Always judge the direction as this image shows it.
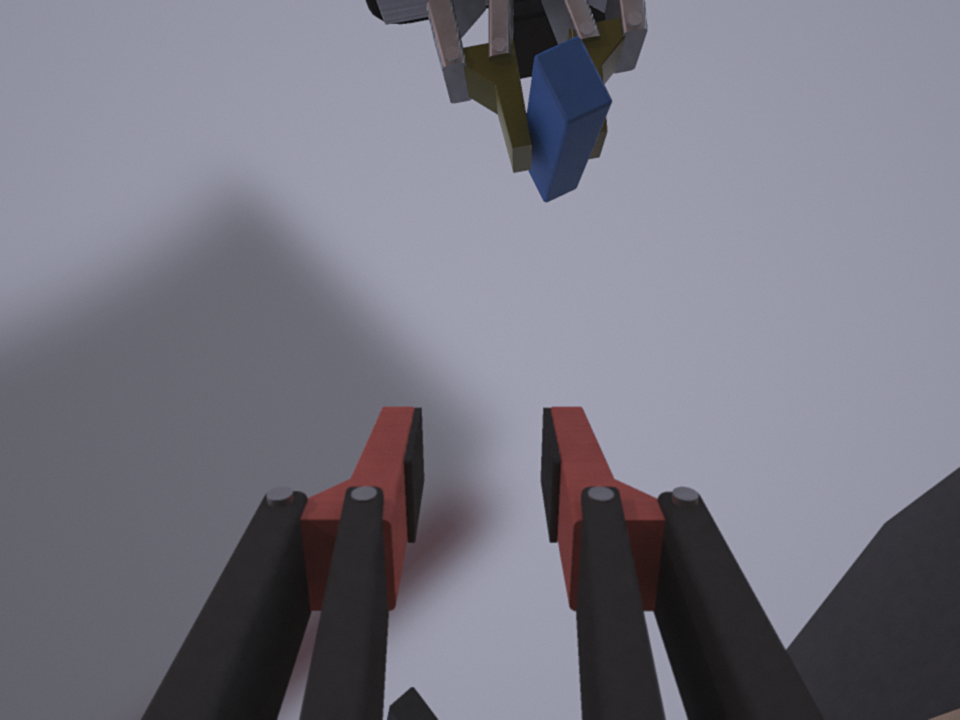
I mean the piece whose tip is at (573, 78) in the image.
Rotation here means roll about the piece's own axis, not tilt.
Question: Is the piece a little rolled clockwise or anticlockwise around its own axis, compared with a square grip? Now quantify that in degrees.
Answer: Anticlockwise, 16°
